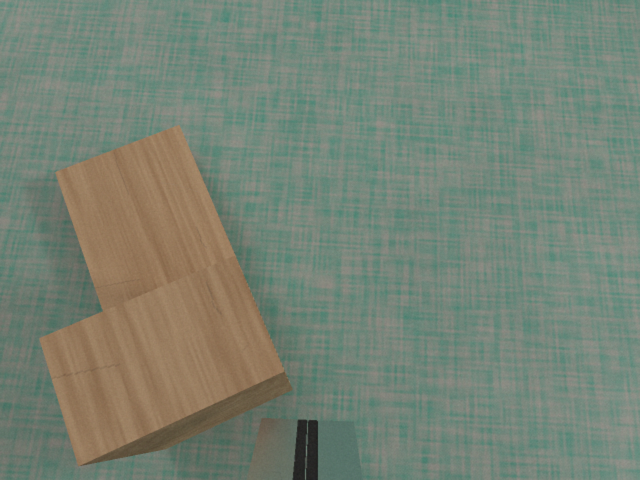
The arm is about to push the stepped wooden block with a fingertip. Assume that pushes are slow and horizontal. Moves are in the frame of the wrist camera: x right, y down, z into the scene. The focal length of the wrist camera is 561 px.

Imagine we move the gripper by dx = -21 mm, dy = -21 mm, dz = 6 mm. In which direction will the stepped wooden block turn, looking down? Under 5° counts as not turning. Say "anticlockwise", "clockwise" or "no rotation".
no rotation
